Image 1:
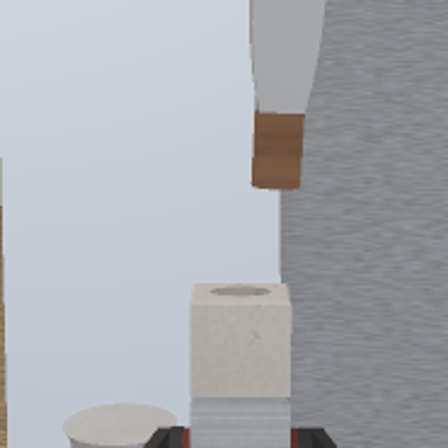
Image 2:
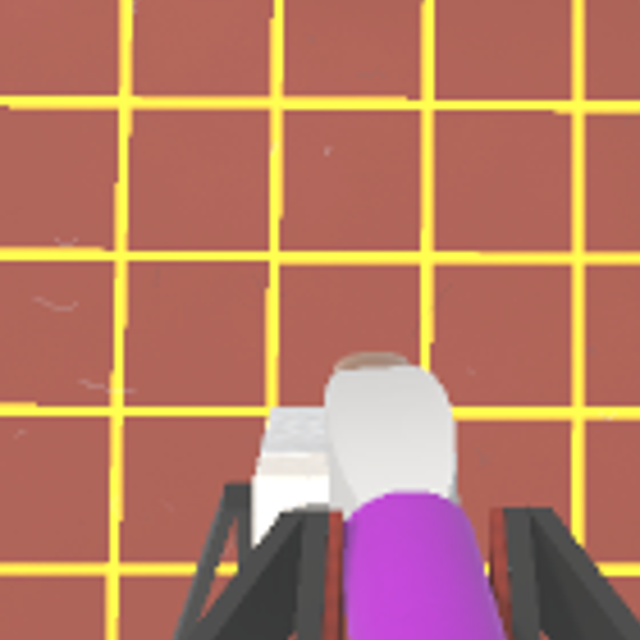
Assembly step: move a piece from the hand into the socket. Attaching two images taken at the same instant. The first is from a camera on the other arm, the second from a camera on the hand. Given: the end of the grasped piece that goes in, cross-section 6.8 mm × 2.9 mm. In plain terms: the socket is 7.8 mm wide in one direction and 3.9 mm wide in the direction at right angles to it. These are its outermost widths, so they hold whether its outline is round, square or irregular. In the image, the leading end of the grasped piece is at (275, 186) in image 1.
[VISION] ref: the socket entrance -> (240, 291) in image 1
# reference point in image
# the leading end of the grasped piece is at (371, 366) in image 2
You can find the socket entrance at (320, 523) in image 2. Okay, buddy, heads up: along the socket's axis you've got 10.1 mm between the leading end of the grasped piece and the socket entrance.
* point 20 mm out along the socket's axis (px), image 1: (241, 134)
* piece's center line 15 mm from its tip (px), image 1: (281, 80)
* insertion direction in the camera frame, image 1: [0.00, 0.99, 0.13]
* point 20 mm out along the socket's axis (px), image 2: (316, 575)
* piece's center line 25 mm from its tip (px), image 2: (387, 445)
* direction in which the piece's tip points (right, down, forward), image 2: [-0.09, -0.03, 1.00]
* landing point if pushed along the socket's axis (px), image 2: (370, 350)
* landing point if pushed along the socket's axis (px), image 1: (275, 257)
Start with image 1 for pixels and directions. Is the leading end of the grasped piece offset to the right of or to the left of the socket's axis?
right
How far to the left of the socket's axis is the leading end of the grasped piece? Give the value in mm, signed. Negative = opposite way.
-5
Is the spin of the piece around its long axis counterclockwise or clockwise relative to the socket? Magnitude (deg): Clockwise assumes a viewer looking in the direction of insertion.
3° counterclockwise
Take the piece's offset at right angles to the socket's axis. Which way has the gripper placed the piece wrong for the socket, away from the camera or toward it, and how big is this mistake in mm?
Away from the camera, 16 mm.
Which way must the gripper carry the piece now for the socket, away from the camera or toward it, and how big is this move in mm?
Toward the camera, 16 mm.
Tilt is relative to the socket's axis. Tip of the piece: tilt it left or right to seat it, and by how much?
Right by 3°
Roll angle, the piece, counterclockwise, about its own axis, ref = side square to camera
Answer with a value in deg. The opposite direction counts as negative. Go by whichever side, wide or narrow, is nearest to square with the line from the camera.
5
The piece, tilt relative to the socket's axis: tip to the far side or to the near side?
far side
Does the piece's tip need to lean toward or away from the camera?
It needs to lean toward the camera.
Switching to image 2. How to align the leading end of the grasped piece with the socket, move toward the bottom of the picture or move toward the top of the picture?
down
